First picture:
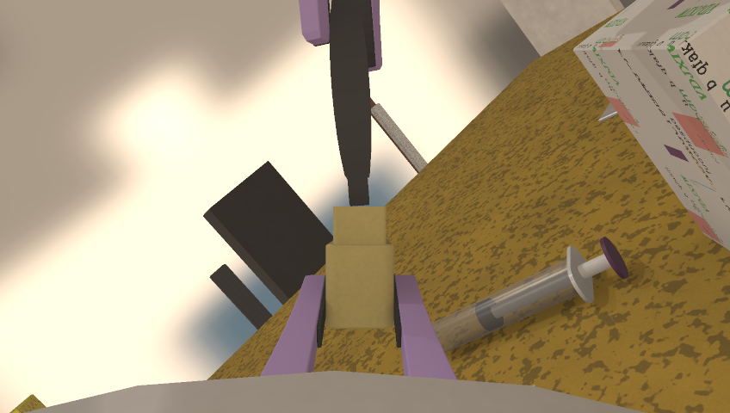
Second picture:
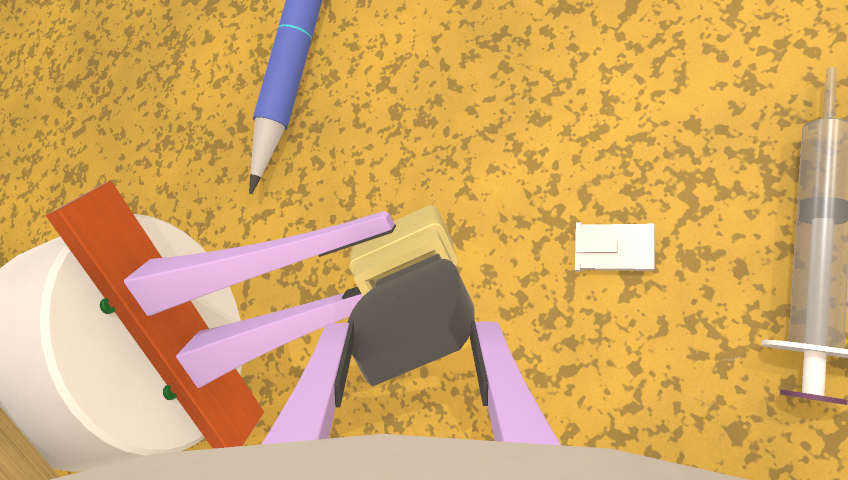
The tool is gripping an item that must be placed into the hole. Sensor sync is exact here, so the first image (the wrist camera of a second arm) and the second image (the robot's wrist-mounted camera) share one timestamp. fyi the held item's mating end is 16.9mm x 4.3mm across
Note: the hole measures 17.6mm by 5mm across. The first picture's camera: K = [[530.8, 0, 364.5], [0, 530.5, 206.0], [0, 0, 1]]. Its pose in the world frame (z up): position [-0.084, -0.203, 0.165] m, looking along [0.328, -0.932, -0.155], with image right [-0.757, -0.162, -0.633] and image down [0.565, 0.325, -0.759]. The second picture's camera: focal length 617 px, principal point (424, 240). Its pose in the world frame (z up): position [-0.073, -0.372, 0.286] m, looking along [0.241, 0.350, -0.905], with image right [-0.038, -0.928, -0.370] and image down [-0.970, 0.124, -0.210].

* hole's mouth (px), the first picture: (360, 207)
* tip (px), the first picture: (359, 205)
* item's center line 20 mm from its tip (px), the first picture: (353, 117)
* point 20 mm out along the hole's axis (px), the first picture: (360, 118)
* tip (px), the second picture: (411, 273)
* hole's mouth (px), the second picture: (405, 276)
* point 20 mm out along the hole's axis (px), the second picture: (408, 312)
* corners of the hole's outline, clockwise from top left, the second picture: (368, 282), (433, 253), (441, 270), (377, 298)
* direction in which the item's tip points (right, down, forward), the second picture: [-0.01, -0.28, 0.96]
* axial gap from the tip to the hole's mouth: 0.5 mm
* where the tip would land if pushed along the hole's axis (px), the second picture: (411, 273)
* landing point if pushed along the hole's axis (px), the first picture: (359, 207)

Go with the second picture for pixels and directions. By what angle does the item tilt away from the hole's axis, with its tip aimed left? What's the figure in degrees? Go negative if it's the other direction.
-3

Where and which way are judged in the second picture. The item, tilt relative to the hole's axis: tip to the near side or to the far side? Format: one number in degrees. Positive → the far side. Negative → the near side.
4

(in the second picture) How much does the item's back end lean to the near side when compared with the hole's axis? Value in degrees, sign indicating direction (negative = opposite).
4

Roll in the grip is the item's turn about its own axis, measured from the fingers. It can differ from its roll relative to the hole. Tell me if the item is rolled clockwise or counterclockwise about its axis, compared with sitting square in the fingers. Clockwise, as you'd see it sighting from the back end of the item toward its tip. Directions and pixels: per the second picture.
counterclockwise

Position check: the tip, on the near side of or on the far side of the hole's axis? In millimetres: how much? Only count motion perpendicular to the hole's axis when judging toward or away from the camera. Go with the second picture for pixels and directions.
0.7 mm to the near side

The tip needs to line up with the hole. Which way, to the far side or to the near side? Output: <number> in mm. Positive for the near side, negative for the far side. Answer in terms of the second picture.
-0.7

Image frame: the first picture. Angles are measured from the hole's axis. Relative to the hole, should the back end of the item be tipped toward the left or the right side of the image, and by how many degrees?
Toward the right side, 4 degrees

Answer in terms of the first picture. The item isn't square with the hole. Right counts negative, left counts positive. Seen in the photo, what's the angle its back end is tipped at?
4°
